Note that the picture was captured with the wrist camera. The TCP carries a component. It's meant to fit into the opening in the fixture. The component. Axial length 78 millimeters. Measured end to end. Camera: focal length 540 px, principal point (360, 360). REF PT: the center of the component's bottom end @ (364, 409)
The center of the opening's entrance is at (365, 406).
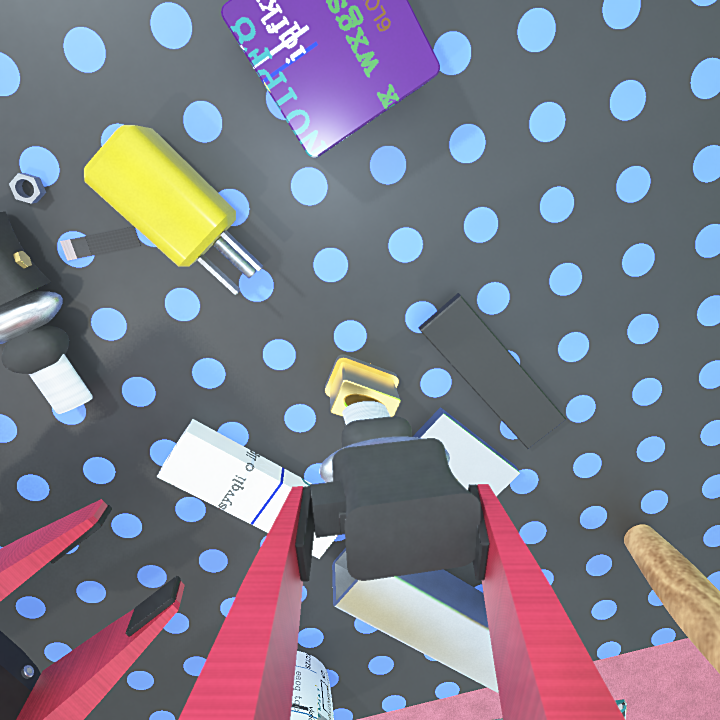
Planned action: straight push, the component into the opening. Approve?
No. Tilt the component's tail end 5 degrees left, pivoting on its leading end. Turn it 25 degrees clockwise, as seen from its tail end. Shift the component 0.8 mm right and 4.3 mm away from the camera. Then push it straight in.
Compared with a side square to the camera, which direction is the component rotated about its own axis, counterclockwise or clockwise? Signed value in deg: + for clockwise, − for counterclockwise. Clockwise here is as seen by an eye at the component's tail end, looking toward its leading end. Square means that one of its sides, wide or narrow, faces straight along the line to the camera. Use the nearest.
+17
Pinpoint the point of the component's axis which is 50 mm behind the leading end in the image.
(391, 478)
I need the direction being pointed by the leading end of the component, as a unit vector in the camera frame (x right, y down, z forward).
[-0.15, -0.32, 0.93]
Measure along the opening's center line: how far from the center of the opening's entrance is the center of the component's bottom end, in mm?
11.7 mm
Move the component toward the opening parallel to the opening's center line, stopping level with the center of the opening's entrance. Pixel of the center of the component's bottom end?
(362, 397)
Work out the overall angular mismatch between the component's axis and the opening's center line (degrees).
5 degrees
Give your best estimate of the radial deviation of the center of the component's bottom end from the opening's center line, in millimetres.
4.3 mm
